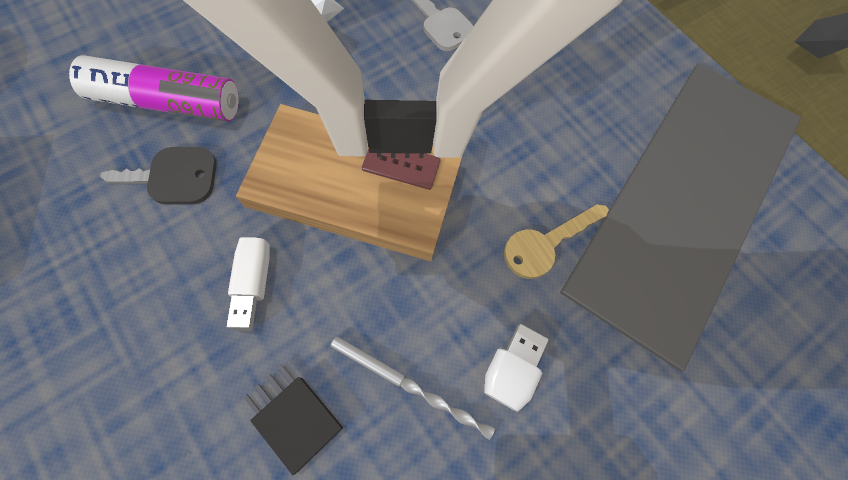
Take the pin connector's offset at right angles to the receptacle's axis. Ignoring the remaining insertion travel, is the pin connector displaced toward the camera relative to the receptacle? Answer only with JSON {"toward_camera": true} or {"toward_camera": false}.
{"toward_camera": true}

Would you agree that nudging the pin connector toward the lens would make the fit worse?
Yes

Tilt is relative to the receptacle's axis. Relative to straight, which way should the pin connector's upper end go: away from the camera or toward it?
Its upper end should go away from the camera.

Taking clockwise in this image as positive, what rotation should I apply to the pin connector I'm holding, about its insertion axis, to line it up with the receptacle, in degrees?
+17°
